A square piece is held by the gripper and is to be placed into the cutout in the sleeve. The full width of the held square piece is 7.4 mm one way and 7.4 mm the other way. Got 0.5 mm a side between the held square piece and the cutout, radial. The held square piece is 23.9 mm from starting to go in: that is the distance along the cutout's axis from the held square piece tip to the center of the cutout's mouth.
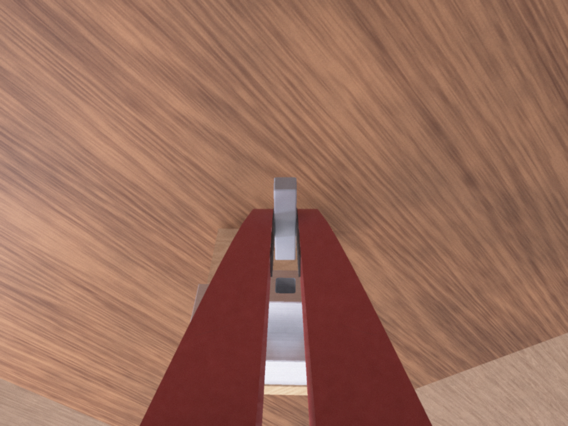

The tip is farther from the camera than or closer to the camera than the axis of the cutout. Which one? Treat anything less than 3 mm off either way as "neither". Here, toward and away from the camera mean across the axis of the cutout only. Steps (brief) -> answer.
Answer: Tip at (285, 253), cutout at (285, 285)
Gap along the axis ≈ 23.9 mm
Pushed straight in, it lands at (285, 295)
Its miss has a component of 9.6 px closer to the camera
Scale that way ≈ 1.9 px/mm
Offset = 9.6 / 1.9 = 5.1 mm
So: Closer
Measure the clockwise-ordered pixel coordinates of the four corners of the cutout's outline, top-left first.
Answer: (275, 277), (295, 277), (295, 293), (274, 293)
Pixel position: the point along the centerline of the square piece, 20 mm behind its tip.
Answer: (285, 211)
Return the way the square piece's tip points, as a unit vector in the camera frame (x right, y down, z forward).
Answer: [0.00, 0.77, 0.64]
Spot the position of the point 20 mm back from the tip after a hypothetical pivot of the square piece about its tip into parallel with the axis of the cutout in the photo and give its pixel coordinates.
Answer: (285, 211)
